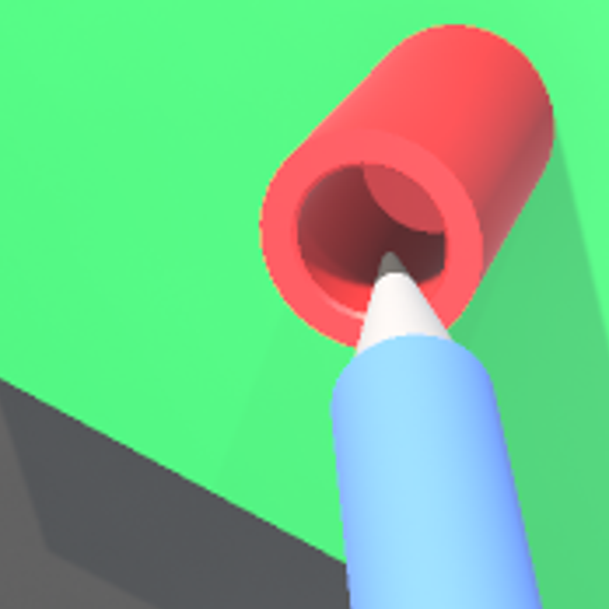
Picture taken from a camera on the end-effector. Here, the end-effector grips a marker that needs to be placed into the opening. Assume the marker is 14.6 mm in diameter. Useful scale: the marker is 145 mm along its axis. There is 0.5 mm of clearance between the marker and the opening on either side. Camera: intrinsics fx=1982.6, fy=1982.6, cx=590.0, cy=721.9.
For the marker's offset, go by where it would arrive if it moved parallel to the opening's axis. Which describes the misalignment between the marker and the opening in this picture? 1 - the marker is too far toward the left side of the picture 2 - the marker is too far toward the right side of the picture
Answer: 2
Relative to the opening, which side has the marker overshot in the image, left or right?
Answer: Right
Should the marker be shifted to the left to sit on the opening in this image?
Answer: Yes
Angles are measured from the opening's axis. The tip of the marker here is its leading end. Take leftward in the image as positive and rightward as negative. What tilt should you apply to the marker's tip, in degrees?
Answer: -17°
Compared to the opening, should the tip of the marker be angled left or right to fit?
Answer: Right.
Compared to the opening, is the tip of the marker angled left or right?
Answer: Left.
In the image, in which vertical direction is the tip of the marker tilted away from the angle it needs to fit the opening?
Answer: Up
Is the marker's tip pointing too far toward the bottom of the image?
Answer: No
